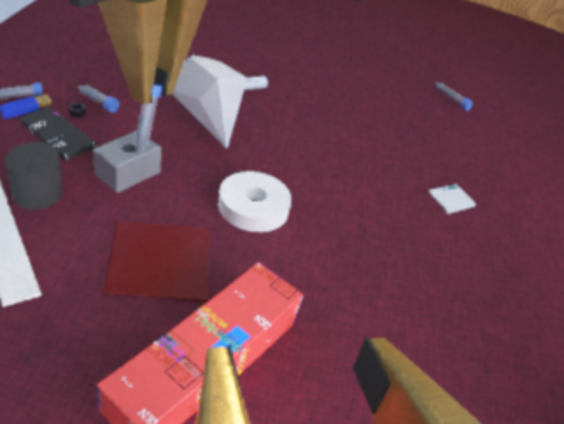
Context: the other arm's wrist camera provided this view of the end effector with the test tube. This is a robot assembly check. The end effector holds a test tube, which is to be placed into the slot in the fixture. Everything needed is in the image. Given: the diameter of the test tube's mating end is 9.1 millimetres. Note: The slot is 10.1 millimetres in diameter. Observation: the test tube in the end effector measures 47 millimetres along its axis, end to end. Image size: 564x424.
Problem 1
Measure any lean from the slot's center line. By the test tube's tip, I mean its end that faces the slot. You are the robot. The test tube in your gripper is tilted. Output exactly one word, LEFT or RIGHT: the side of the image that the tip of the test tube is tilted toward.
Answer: LEFT
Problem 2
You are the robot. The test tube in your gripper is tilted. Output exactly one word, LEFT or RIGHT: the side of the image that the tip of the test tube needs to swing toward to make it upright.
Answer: RIGHT
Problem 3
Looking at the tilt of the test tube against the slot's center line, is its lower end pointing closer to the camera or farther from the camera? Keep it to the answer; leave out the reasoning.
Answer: closer
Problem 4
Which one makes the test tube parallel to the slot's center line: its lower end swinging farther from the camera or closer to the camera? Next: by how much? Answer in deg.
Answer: 23.6° farther
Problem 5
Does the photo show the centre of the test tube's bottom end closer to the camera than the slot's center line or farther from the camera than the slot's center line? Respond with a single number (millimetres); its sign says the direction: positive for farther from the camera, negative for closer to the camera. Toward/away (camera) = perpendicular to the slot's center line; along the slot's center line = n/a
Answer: -9.2
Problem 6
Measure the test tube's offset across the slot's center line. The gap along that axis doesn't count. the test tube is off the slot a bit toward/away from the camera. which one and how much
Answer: toward, 9.2 mm
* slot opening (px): [129, 147]
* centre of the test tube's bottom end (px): [138, 154]
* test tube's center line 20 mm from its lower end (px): [145, 124]
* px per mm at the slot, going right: 1.5
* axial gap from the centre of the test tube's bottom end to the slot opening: 0.6 mm
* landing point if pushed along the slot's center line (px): [138, 155]
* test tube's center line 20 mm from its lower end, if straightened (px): [138, 128]
